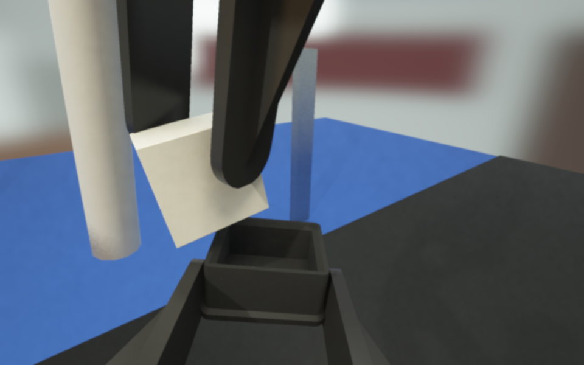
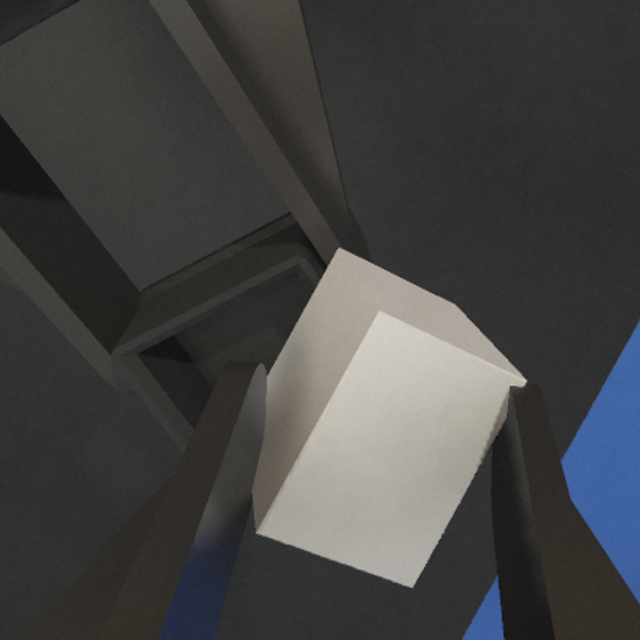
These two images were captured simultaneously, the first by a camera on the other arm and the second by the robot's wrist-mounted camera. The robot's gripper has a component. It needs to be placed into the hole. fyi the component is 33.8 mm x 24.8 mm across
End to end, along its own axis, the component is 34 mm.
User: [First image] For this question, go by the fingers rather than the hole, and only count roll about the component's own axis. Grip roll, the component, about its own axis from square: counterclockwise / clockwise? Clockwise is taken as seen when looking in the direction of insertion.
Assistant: Clockwise
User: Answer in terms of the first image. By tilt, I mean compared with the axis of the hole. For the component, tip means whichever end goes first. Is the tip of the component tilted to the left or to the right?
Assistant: The tip is tilted to the right.
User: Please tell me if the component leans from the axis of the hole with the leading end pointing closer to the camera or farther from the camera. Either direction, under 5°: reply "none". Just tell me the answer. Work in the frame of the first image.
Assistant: none
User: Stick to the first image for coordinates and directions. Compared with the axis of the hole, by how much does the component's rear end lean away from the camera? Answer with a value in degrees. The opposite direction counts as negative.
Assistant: 0
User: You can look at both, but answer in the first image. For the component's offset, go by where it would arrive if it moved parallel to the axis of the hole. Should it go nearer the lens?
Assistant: Yes
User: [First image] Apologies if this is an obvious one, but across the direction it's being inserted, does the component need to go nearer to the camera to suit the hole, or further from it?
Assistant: nearer
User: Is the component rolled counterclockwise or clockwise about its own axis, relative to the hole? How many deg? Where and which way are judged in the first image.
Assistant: 30° counterclockwise
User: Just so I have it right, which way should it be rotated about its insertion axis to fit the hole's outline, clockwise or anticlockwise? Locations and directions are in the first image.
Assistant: Clockwise
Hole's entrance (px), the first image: (269, 241)
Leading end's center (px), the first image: (215, 213)
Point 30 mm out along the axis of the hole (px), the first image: (276, 169)
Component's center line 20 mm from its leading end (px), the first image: (199, 165)
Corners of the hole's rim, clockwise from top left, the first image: (229, 220), (312, 226), (318, 267), (215, 259)
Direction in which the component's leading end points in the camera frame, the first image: [0.16, 0.89, 0.43]
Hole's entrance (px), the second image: (250, 371)
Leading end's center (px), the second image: (352, 358)
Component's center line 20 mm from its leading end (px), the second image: (375, 408)
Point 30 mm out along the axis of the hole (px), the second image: (219, 480)
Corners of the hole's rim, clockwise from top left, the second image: (133, 359), (295, 276), (365, 383), (209, 460)
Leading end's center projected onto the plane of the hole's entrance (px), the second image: (354, 333)
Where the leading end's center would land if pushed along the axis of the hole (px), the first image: (215, 233)
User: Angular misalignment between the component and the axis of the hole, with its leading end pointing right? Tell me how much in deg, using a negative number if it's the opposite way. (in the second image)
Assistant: -10
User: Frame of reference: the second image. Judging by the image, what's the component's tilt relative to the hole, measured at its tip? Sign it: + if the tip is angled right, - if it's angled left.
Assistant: -10°
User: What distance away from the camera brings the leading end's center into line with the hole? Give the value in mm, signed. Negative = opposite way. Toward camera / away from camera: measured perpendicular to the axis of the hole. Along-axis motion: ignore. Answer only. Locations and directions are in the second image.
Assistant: 11.8
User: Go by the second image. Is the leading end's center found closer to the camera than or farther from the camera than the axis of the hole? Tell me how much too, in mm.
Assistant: 11.8 mm closer
